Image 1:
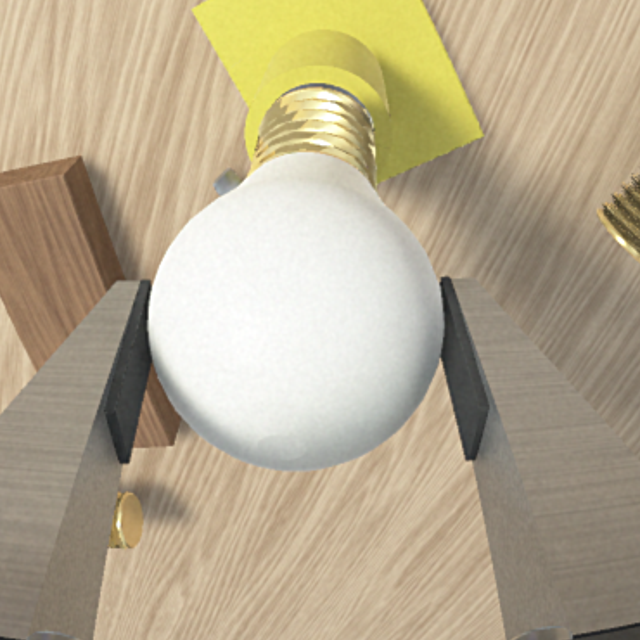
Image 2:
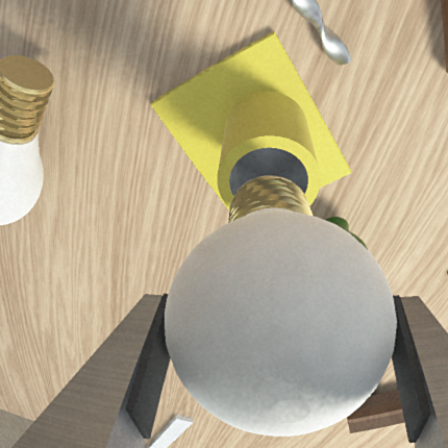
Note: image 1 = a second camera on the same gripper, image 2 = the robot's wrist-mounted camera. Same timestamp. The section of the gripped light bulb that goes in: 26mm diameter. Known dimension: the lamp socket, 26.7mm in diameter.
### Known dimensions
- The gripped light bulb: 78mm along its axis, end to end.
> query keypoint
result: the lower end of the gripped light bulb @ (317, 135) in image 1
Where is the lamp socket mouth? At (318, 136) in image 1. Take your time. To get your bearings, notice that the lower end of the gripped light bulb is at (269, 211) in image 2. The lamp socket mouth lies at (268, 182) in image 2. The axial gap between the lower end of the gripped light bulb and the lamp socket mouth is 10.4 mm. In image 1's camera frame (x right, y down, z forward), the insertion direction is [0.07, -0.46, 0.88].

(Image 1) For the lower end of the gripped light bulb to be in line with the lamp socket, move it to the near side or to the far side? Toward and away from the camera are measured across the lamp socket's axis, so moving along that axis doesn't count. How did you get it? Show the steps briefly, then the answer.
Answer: Image 1: leading end at (317, 135), lamp socket at (318, 136)
Image 2: leading end at (269, 211), lamp socket at (268, 182)
Let g be the gap along the axis, d the offset away from image 1's camera, and s the offset to the right in image 1
s ≈ -0.2 mm
In image 1 it looks -0.3 mm out along the axis: 0.35 g + 0.94 d = -0.3
In image 2 it looks 9.2 mm out along the axis: 0.54 g - 0.83 d - 0.1 s = 9.2
Solving: g = 10.5 mm, d = -4.2 mm
Answer: far side
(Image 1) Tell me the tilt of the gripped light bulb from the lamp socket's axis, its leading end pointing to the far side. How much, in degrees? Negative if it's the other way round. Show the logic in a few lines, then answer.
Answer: If it were straight, the gripped light bulb would be seen about 21° from end-on
It's seen about 33° from end-on
Its rear end leans 33 - 21 = 12° to the far side, so its leading end points to the near side
Answer: -12
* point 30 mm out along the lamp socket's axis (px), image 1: (311, 190)
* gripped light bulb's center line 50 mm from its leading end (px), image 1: (298, 301)
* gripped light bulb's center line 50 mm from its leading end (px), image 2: (278, 308)
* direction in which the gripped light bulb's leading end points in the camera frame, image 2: [-0.09, -0.28, 0.96]
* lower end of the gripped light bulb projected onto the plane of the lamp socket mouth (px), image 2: (268, 192)
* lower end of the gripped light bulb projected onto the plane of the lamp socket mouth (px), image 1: (319, 120)
